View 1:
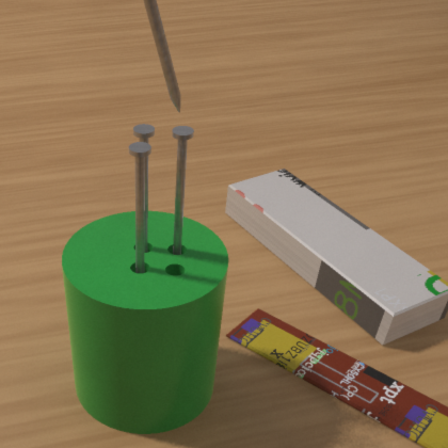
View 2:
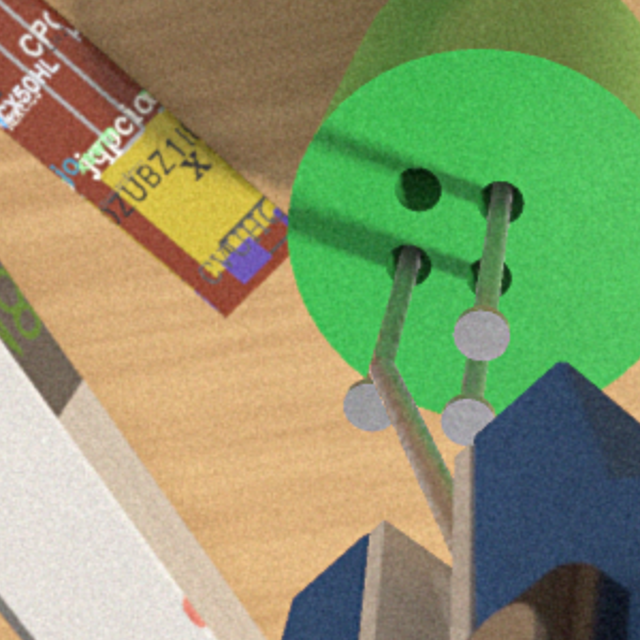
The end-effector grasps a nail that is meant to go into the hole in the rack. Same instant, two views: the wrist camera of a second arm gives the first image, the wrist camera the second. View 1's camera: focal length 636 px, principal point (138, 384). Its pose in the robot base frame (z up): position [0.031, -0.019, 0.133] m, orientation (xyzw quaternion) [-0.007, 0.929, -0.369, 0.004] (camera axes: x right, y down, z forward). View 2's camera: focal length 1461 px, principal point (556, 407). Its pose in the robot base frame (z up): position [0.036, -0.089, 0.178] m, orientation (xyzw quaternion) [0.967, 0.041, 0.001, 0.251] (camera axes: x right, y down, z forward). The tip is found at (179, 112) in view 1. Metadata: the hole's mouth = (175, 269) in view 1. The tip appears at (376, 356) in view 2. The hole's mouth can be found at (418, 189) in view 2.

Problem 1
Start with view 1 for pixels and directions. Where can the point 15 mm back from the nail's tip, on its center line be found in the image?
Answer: (158, 33)
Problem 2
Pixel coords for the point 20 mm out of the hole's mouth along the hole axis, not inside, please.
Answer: (178, 191)
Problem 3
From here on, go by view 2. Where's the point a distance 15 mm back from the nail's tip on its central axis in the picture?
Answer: (413, 435)
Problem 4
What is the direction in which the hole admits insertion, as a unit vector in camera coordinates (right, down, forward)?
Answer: [0.02, -0.49, 0.87]
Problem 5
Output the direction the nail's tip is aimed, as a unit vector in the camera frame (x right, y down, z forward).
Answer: [-0.27, -0.38, 0.88]
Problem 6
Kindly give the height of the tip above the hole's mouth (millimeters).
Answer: 37.1
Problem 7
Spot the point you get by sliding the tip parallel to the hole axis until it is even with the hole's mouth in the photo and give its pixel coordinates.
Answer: (424, 183)
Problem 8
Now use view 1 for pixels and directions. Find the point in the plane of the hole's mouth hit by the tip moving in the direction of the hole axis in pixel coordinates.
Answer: (172, 271)
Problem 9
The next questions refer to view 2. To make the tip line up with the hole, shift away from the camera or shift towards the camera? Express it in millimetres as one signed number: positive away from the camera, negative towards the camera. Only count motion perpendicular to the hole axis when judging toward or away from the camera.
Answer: 0.8
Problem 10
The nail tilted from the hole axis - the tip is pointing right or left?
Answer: left
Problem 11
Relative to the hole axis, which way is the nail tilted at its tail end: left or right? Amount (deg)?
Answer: 14 deg right
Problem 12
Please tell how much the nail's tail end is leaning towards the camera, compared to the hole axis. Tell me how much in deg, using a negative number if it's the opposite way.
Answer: 11
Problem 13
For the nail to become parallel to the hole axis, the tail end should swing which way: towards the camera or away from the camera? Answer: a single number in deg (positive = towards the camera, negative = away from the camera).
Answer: -11
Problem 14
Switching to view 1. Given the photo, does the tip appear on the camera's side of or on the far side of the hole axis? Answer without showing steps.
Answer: camera's side
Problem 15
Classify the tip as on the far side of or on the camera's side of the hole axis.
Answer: camera's side
